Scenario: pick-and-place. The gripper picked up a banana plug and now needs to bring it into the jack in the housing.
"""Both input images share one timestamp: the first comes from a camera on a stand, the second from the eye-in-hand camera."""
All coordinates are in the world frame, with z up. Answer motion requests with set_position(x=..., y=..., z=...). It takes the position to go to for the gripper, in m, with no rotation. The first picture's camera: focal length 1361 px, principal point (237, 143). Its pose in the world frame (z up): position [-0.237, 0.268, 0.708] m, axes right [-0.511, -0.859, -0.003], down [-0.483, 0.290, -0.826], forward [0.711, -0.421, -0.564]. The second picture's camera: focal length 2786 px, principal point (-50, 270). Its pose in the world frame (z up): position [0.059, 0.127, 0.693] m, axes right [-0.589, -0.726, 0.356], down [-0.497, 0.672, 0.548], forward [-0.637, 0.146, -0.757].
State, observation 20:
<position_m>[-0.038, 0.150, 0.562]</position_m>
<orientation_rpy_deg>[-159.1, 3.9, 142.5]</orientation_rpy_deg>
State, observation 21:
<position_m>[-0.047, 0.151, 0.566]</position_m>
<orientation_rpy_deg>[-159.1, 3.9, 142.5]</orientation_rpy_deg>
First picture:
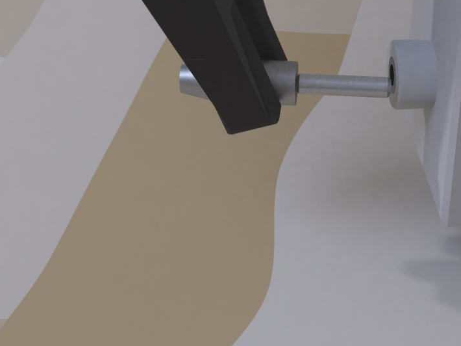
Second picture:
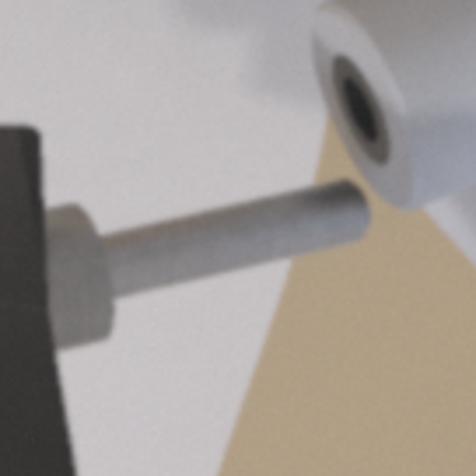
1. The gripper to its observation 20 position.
set_position(x=-0.038, y=0.150, z=0.562)
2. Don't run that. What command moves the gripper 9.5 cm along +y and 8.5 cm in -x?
set_position(x=-0.132, y=0.246, z=0.566)
